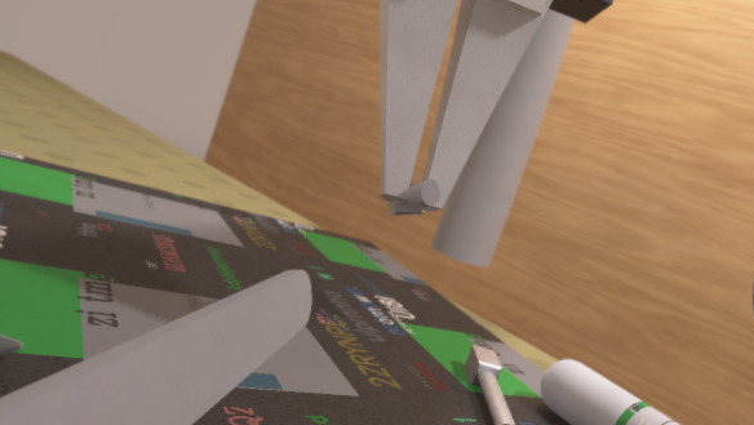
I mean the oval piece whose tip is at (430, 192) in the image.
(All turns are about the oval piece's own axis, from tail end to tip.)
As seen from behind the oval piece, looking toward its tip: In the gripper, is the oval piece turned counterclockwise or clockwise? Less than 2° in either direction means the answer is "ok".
clockwise
